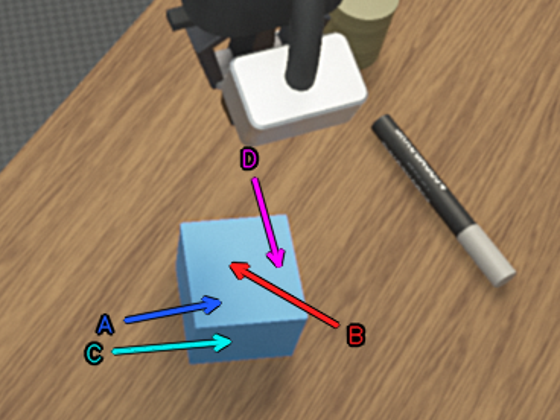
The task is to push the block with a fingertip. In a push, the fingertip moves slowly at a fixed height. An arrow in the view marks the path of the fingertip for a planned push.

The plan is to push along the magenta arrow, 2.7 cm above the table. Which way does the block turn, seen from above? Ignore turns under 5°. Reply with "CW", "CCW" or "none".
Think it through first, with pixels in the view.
The push goes from (254, 179) to (278, 264).
In the view, it goes mostly down.
The center of mass is at (237, 290).
The push's line passes right of the center of mass.
Pushing down, right of the center of mass, turns it clockwise.
Answer: CW
